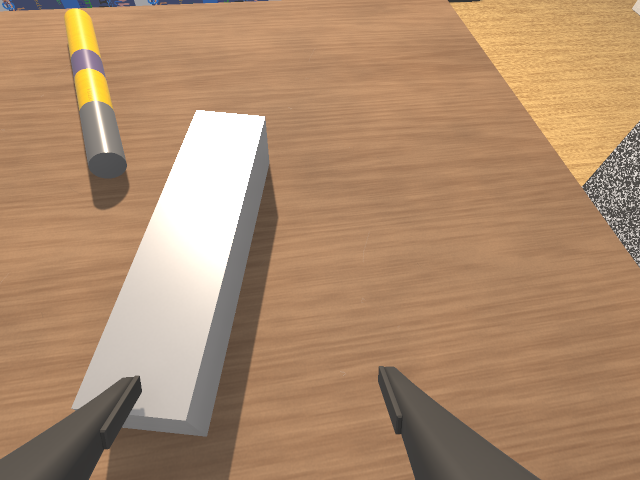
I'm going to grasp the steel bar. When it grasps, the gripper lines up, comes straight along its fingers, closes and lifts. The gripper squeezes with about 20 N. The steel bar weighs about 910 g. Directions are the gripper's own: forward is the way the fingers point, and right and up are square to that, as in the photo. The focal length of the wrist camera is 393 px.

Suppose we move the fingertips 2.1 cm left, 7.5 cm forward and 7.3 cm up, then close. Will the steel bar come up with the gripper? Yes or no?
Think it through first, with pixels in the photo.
Open fingertips: (133, 113) and (295, 113)
Their height above the table: 4.1 cm
Way in: clear.
Between the pads: nothing. They close 1.3 cm to the side of it.
Answer: No

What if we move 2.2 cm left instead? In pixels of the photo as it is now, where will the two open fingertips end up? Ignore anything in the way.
(57, 386) and (300, 376)
